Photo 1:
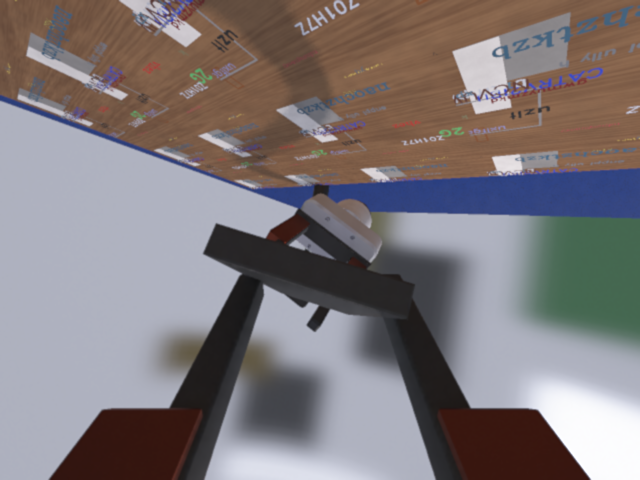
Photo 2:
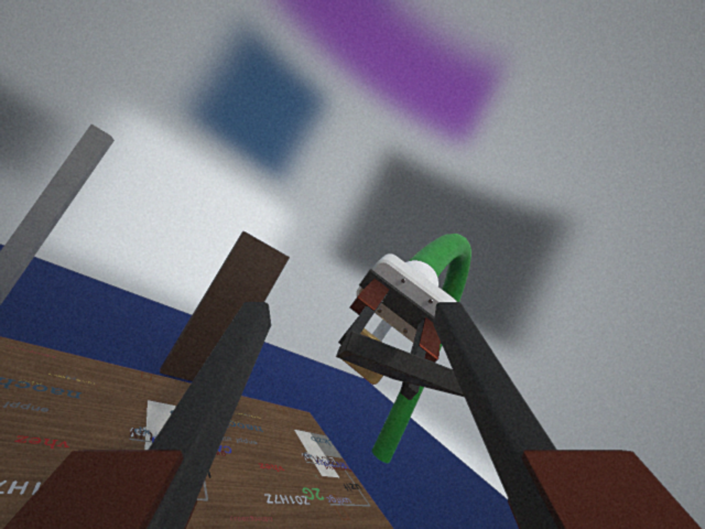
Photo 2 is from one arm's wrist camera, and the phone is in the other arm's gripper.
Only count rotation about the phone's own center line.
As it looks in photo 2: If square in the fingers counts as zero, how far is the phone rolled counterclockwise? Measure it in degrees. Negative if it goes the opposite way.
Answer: 17

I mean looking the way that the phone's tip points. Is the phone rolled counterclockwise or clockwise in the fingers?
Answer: clockwise
